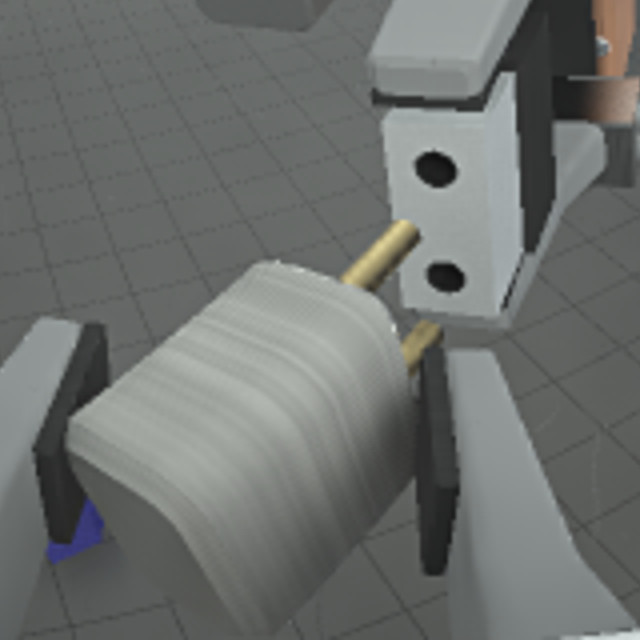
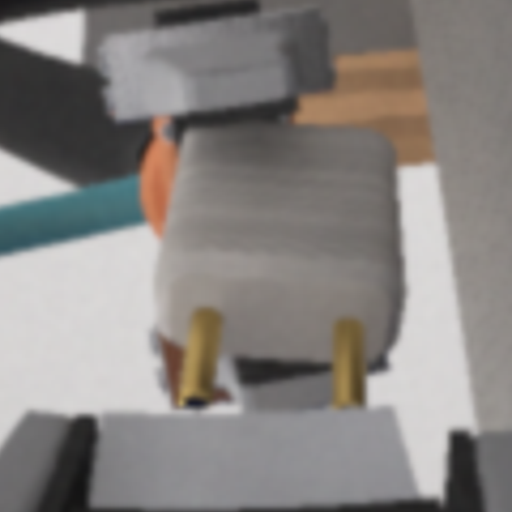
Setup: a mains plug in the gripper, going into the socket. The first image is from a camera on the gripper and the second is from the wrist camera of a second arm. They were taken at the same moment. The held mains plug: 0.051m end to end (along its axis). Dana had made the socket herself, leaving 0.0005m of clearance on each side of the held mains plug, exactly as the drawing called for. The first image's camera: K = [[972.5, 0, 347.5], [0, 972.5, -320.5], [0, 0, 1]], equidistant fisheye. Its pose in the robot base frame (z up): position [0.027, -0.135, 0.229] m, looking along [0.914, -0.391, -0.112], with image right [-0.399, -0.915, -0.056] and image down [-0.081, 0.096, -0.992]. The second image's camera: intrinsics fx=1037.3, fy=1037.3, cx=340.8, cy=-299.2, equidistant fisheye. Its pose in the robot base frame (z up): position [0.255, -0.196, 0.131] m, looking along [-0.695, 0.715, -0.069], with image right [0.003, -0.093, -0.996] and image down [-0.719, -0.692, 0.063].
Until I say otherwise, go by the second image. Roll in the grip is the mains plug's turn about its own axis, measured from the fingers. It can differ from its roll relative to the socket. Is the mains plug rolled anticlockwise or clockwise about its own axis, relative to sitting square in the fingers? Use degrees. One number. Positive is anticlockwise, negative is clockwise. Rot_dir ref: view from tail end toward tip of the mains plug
+17
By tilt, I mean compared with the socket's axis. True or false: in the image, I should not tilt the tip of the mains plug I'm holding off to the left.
True
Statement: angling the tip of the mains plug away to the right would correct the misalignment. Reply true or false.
true
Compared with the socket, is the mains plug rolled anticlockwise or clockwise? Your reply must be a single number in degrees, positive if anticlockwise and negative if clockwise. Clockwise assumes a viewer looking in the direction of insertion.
+3
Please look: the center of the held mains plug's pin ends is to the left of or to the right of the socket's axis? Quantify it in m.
right, 0.003 m
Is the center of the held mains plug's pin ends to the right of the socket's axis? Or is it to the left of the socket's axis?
right
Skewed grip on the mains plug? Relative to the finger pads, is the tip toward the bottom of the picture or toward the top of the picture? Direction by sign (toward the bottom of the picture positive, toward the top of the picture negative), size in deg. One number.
+34
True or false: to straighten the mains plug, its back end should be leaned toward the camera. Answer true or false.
false
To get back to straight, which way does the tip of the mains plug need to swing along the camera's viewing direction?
Toward the camera
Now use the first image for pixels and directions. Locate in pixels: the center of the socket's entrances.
[441, 225]
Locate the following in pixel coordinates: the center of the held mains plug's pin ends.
[421, 282]
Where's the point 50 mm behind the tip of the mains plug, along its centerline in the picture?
[161, 545]
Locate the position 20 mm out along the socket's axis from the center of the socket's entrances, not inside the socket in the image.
[391, 312]
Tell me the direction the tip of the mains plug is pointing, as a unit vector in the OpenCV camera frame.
[0.57, -0.20, 0.79]
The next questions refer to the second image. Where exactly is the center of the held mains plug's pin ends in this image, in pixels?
[272, 409]
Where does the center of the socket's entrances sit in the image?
[249, 456]
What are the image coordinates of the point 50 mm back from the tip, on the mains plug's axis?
[288, 170]
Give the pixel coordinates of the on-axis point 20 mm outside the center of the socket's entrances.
[243, 363]
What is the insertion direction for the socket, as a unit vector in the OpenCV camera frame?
[0.12, -0.02, -0.99]
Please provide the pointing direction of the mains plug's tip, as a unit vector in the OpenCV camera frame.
[0.00, 0.23, -0.97]
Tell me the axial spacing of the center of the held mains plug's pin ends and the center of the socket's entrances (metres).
0.009 m
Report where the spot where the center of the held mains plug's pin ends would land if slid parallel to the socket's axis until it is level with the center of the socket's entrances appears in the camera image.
[277, 455]
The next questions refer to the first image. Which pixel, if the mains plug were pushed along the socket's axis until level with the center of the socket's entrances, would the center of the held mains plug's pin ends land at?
[442, 243]
